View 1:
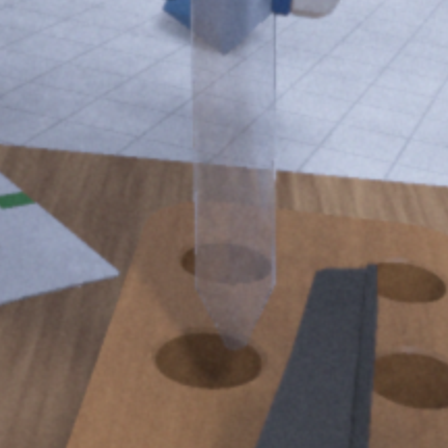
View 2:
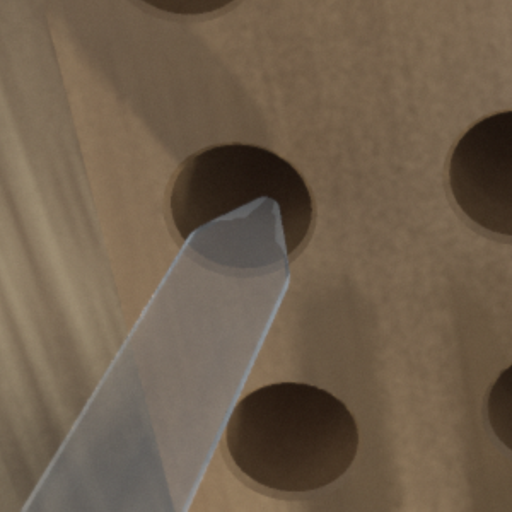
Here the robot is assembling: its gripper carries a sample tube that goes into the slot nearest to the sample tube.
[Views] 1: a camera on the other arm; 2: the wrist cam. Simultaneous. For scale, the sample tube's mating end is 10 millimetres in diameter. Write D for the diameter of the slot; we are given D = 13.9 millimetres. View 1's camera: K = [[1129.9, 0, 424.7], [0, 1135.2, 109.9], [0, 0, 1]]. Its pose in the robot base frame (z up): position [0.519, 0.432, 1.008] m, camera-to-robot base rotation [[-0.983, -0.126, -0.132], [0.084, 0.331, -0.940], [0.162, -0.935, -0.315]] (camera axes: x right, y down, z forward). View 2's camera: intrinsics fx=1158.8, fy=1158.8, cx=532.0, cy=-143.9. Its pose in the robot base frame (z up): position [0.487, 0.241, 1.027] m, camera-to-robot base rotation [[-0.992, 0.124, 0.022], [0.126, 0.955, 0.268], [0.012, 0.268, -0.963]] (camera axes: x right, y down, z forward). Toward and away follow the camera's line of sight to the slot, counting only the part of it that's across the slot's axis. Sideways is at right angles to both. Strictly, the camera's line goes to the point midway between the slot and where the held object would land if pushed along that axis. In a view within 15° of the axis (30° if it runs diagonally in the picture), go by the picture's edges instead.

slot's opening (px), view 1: [209, 356]
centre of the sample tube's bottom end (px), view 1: [235, 344]
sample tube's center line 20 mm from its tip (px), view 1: [235, 207]
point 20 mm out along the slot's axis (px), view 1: [226, 217]
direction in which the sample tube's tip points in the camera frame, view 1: [-0.05, 0.93, 0.35]
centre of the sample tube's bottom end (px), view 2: [266, 208]
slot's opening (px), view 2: [239, 210]
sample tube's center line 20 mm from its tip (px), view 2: [188, 355]
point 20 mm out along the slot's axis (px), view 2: [183, 349]
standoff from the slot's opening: 1.6 mm
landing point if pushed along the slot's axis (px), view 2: [269, 199]
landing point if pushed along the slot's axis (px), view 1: [234, 355]
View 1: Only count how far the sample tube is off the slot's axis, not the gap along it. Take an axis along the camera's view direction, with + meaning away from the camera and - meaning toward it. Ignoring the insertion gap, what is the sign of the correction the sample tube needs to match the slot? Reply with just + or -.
-
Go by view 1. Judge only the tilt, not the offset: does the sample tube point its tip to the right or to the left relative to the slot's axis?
right
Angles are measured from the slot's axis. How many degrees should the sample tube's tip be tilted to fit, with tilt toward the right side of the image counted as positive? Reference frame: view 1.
-6°
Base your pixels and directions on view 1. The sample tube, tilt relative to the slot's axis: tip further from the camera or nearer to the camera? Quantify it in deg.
1° further
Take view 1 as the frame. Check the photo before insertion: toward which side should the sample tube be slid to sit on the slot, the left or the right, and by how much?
The left, 3.2 mm
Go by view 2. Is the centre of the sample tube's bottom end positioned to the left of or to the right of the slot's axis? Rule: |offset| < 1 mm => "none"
right
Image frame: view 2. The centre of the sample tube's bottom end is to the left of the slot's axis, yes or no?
no
